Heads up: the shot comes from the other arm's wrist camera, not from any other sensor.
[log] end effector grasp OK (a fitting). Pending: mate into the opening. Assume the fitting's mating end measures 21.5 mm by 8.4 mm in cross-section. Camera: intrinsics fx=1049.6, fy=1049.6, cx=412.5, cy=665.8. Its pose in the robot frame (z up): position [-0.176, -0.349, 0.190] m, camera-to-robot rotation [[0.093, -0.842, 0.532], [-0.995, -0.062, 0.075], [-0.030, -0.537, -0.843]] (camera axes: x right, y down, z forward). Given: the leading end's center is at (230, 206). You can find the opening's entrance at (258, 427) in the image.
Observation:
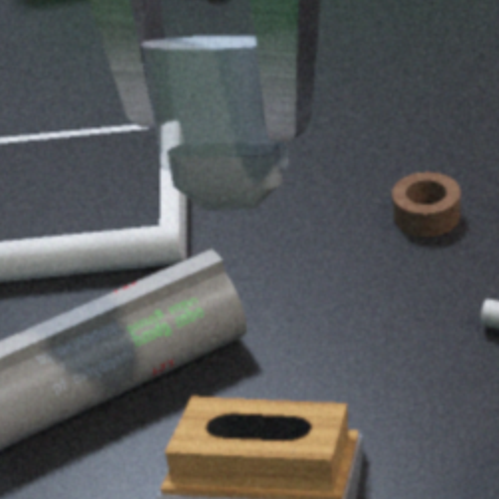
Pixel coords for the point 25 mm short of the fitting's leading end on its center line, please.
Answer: (212, 64)

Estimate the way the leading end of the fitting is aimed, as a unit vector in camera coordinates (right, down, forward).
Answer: [0.01, 0.72, 0.69]

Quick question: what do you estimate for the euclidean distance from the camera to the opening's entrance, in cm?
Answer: 24.8 cm

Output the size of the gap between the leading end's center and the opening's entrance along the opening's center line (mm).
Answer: 48.3 mm

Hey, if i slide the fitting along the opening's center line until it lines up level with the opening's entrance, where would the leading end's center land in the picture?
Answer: (257, 421)

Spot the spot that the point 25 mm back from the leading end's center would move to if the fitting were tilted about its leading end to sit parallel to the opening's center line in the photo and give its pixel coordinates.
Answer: (212, 64)

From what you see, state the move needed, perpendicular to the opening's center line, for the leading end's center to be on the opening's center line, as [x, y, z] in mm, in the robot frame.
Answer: [-2.3, -0.8, 0.6]

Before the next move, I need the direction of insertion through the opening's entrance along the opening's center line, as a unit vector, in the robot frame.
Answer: [-0.24, 0.00, -0.97]

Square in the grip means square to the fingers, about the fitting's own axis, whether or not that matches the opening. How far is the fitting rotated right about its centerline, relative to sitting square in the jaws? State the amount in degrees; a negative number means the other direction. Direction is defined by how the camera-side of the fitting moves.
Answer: 21

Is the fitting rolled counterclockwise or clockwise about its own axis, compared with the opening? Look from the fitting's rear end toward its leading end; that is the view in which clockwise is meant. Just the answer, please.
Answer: counterclockwise

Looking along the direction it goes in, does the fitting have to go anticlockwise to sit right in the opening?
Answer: No

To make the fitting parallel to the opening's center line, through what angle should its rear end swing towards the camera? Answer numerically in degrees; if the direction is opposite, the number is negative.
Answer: 0

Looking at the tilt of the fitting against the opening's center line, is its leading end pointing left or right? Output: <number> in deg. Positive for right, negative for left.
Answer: 0

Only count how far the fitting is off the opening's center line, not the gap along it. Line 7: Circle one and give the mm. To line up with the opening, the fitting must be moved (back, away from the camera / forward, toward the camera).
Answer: Forward, toward the camera, 2.5 mm

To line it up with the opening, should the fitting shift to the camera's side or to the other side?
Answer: the camera's side
